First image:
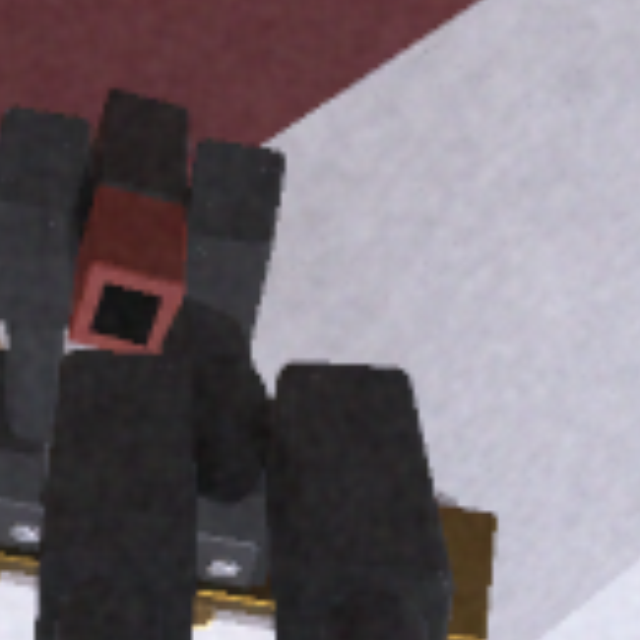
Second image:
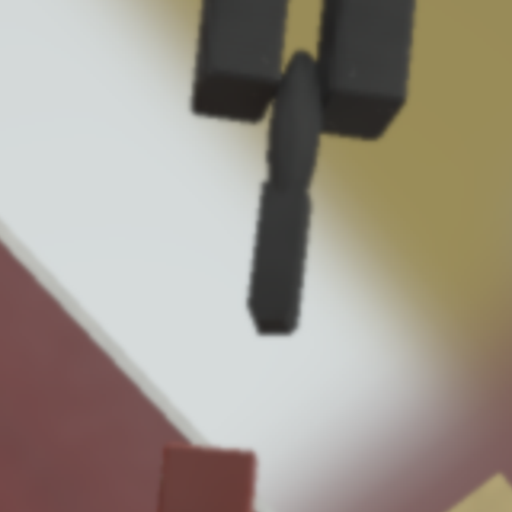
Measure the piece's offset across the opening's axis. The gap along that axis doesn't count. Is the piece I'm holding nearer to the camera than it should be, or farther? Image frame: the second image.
It's farther than it should be.
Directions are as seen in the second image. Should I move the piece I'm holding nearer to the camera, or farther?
I should move it nearer.
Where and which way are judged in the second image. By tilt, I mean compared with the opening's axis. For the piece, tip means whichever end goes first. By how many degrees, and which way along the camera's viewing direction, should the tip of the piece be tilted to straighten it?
16° away from the camera
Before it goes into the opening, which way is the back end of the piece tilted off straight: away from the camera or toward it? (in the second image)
The back end is tilted 16° away from the camera.
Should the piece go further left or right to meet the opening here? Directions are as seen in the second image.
left
